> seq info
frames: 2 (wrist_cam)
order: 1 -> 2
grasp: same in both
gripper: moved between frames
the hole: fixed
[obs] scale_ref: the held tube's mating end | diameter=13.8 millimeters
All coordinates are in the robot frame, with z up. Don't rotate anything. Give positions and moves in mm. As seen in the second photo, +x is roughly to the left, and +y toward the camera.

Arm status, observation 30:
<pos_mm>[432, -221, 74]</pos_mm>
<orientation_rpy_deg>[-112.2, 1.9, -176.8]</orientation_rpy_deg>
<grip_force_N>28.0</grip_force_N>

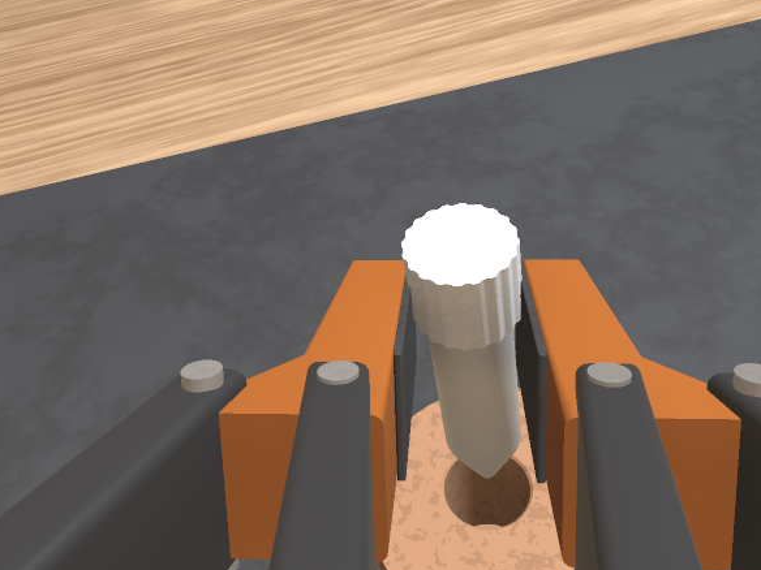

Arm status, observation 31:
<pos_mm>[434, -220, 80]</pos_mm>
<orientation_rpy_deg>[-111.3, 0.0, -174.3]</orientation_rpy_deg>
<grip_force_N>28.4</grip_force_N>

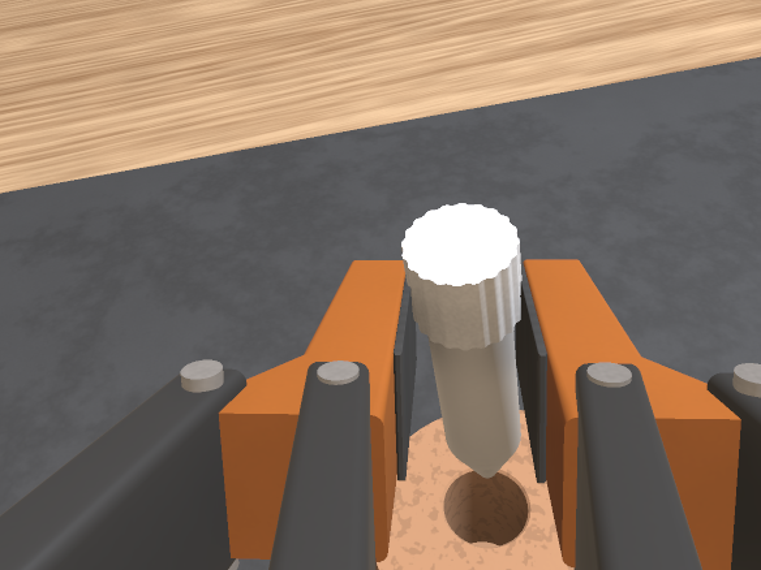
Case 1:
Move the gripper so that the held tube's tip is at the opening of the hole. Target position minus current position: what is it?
[0, 2, -9]

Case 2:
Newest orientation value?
[-111.3, 0.0, -174.3]

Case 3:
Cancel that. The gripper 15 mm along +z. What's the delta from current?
[0, 0, 15]
